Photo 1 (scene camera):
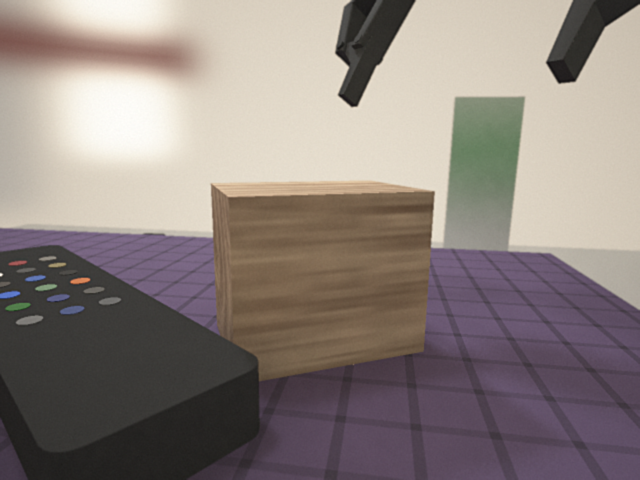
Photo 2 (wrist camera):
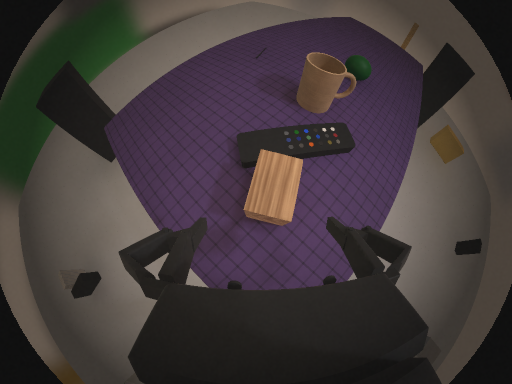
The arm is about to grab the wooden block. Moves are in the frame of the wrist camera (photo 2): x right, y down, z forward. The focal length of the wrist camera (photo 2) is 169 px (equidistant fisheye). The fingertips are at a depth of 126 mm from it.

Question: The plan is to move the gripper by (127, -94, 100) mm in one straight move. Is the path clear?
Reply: No.

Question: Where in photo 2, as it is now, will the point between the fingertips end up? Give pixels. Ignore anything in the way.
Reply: (345, 146)

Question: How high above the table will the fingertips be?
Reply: 25 mm

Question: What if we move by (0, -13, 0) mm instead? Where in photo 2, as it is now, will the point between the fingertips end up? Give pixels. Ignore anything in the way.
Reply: (268, 207)

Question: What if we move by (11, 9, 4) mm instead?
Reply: (281, 234)
